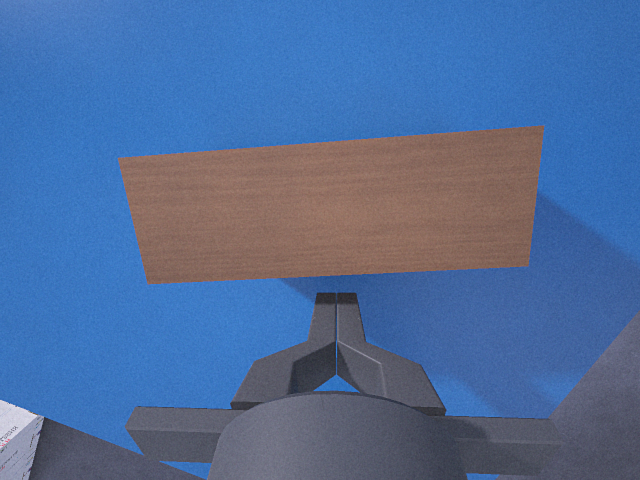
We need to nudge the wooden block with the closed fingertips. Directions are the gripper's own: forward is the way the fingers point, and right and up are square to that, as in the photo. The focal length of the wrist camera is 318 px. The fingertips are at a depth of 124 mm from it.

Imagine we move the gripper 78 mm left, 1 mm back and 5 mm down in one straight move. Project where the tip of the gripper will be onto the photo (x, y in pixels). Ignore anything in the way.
[144, 317]

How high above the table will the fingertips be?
42 mm

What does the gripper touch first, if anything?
Nothing
